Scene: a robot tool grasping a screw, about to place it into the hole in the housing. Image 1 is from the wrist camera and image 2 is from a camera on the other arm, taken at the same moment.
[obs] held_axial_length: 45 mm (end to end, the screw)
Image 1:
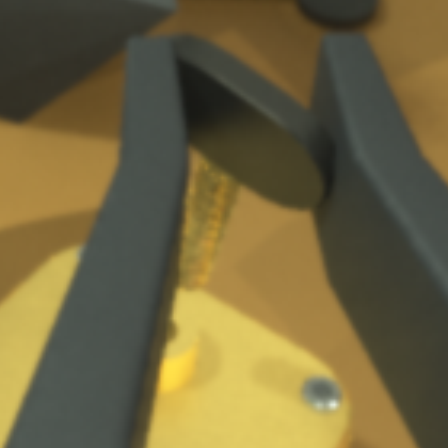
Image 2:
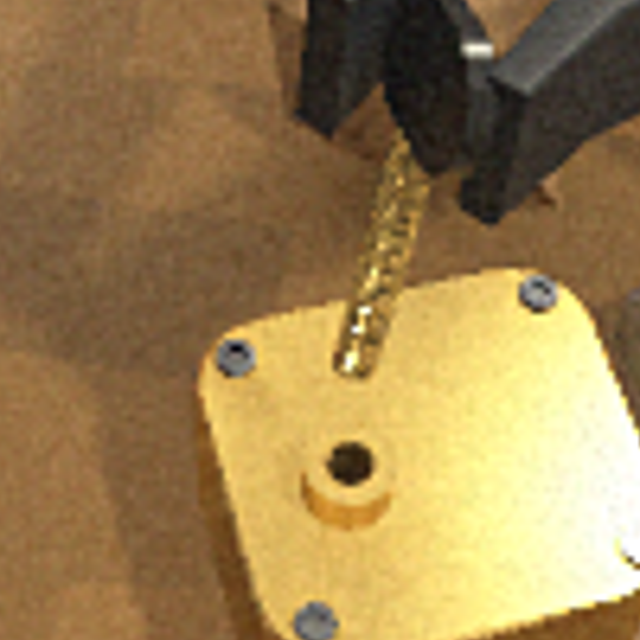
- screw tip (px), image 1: (187, 272)
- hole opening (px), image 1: (156, 326)
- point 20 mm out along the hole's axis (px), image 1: (164, 211)
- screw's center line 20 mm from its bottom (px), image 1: (212, 199)
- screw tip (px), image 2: (353, 368)
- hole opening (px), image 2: (350, 462)
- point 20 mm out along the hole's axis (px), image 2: (361, 368)
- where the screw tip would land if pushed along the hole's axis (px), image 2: (345, 429)
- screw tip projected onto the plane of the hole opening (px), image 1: (181, 347)
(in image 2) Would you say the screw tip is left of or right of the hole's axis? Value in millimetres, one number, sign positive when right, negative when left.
-0.9
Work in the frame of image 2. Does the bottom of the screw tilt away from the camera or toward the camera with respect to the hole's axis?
toward
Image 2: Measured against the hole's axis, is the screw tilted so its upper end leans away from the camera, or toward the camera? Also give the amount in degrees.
19° away
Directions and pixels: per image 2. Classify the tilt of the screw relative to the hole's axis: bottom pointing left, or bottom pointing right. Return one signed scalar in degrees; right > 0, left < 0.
-7
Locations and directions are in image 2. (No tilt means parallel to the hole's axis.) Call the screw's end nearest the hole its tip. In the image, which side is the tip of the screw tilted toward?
Left
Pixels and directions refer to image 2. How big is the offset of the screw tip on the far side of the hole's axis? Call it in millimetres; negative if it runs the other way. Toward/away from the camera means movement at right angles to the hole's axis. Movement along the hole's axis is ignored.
4.1
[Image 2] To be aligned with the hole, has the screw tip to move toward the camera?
yes
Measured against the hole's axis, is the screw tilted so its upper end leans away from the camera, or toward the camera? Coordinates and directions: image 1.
toward
